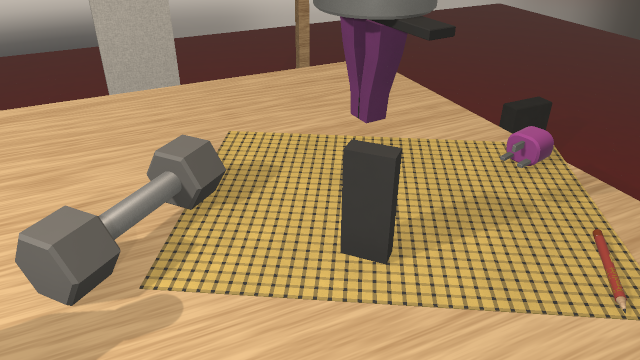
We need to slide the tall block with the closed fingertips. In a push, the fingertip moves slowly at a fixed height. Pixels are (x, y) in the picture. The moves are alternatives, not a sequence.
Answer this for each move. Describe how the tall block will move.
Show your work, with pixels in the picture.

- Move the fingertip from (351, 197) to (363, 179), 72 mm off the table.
Center of mass: (369, 203)
The push is 72 mm up, and the edge of the base is 11 mm past the center of mass.
Tipping takes table friction over about 0.2, and most tables have more.
Answer: It starts to tip over.

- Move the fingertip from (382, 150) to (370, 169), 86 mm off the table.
Center of mass: (369, 203)
The push is 86 mm up, and the edge of the base is 10 mm past the center of mass.
Tipping takes table friction over about 0.1, and most tables have more.
Answer: It starts to tip over.
